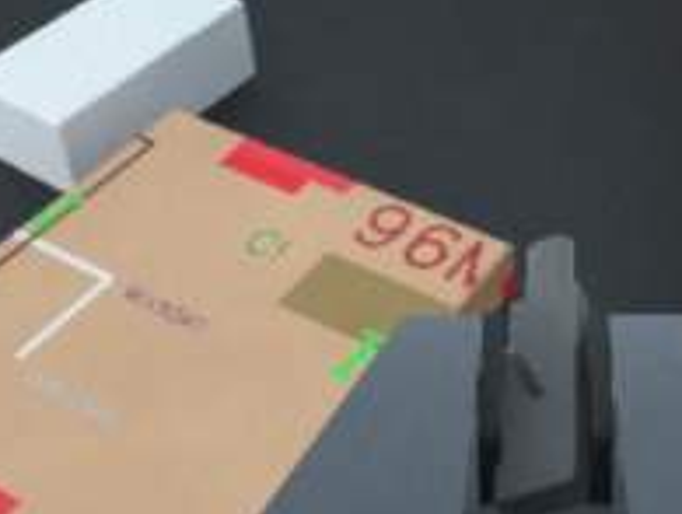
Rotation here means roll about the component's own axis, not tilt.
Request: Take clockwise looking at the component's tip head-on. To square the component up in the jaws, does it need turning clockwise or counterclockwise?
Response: Counterclockwise
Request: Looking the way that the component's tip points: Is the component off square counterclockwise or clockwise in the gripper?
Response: Counterclockwise
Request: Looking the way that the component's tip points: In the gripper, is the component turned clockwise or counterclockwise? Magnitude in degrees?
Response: 23.8 deg counterclockwise
